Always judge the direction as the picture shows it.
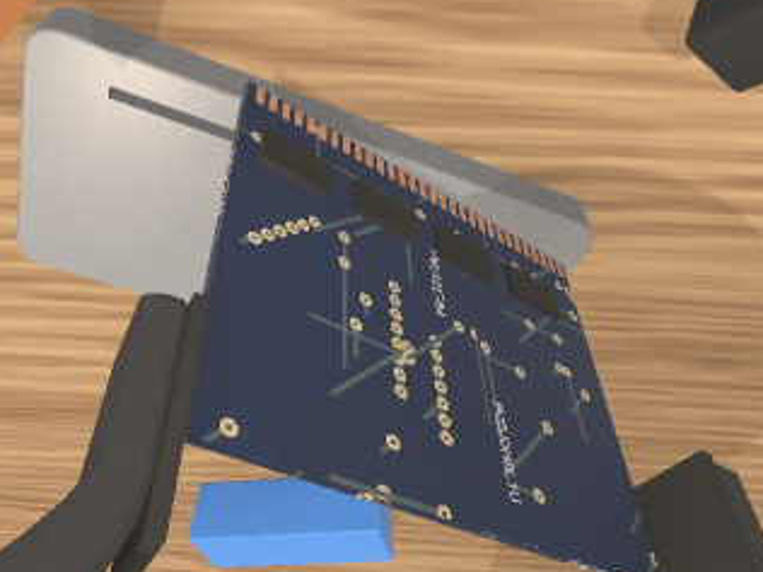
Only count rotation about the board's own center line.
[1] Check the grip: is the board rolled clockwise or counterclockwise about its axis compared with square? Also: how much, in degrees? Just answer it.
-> 8.0° clockwise

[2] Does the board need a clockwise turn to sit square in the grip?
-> no

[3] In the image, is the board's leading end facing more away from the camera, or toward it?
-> away
